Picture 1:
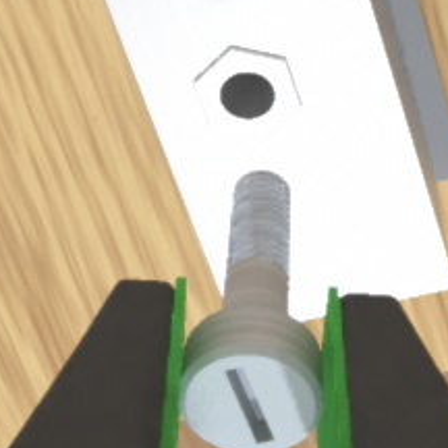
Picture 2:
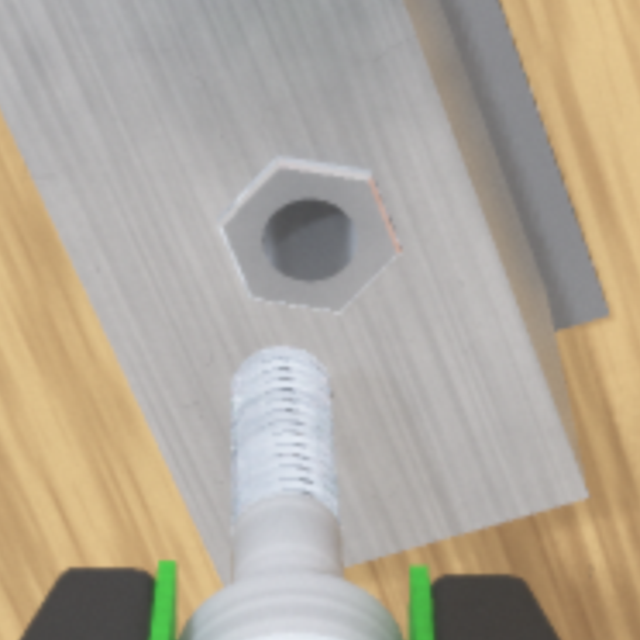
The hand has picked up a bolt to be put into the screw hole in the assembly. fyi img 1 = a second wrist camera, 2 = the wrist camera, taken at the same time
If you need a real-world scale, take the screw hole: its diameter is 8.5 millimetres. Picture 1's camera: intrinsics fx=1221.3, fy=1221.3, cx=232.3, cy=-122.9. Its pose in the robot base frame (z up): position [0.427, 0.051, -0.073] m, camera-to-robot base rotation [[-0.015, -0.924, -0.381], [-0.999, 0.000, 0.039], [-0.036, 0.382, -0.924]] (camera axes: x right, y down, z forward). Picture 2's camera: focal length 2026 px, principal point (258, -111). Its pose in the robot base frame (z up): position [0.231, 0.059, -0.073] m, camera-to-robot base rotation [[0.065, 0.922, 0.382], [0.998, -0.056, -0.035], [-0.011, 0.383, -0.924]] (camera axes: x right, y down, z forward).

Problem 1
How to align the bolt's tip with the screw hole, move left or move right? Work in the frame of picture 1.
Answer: Left
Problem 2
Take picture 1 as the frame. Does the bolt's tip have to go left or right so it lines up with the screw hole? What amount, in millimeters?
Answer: Left, 3 mm
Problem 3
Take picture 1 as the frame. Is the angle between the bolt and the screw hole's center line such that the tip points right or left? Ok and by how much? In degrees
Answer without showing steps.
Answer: Right, 1.3°
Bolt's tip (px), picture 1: (262, 192)
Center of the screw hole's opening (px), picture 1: (247, 95)
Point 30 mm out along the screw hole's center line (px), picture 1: (241, 227)
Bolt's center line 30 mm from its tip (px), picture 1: (252, 363)
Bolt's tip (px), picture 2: (281, 385)
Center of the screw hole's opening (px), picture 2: (309, 240)
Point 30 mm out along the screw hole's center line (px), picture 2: (314, 458)
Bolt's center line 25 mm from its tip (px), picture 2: (289, 613)
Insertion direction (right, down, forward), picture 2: [0.01, -0.38, 0.92]
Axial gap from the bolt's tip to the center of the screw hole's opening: 22 mm
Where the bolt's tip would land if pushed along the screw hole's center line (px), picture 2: (281, 234)
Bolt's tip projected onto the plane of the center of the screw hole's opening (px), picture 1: (264, 100)
